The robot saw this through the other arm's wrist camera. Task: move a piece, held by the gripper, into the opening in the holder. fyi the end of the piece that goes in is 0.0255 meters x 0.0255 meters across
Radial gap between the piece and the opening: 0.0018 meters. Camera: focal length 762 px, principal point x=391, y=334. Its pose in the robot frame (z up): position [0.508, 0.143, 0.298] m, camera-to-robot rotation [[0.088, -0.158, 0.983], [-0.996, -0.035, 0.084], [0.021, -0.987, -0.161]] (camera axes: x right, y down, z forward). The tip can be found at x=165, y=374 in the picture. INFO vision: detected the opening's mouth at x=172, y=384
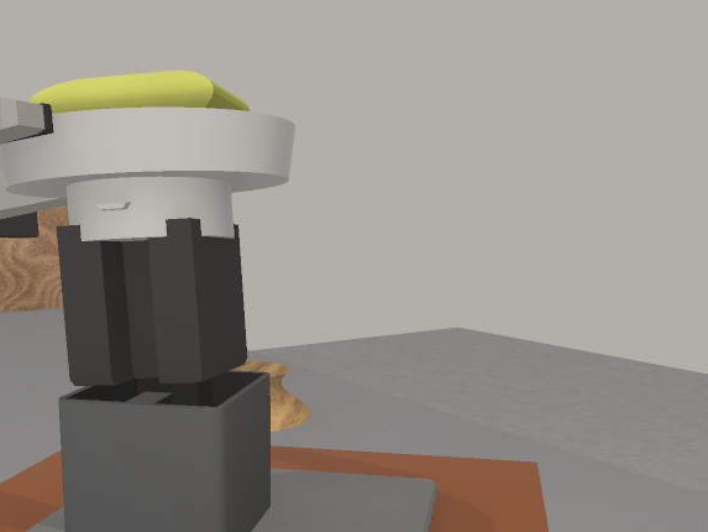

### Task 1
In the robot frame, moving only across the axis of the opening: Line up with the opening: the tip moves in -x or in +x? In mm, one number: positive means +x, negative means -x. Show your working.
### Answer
Move right ≈ 1.3 mm, along [0.37, -0.93, 0.00]
Move away from the camera ≈ 0.0 mm, along [0.93, 0.37, 0.00]
x: 1.3 × 0.37 + 0.0 × 0.93 = 0.5 mm
=> 0.5

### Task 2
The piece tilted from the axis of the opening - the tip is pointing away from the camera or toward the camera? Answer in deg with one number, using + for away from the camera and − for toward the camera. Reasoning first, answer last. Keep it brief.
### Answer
Tip at x=165, y=374
50 mm back along its center line: x=145, y=117
If it were straight, that would be at x=158, y=114
The difference has a component of 2.6 px away from the camera
At about 0.58 px/mm, that's 2.6 / 0.58 = 4.5 mm
Its rear end leans asin(4.5 / 50) = 5° that way, so its tip points toward the camera
=> -5

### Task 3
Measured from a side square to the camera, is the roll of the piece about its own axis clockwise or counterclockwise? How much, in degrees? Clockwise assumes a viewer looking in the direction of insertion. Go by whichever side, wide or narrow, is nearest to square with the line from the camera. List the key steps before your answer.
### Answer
Across its tip, its midline runs from x=108, y=376 to x=224, y=372
Square to the camera, that would run from x=100, y=380 to x=227, y=369
So it's rolled about 25° clockwise
=> Clockwise, 25°

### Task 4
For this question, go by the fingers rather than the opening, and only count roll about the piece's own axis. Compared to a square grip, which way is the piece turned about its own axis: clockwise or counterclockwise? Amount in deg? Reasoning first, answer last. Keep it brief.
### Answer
Across its tip, its midline runs from x=108, y=376 to x=224, y=372
Square in the fingers, that would run from x=122, y=373 to x=212, y=376
So it's rolled about 21° counterclockwise
=> Counterclockwise, 21°

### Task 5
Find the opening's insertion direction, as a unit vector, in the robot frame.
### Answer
[0.00, 0.00, -1.00]

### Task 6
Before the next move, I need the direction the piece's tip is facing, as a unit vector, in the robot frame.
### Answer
[-0.07, -0.08, -0.99]

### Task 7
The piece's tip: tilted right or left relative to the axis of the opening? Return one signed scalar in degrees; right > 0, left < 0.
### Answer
3

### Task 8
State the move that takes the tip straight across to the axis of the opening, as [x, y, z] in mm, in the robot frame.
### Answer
[0.5, -1.3, 0.0]

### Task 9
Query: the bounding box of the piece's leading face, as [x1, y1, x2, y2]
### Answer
[76, 364, 243, 386]

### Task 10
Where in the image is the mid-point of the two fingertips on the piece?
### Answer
x=158, y=136

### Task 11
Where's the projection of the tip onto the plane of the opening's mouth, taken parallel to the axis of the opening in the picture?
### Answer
x=165, y=385
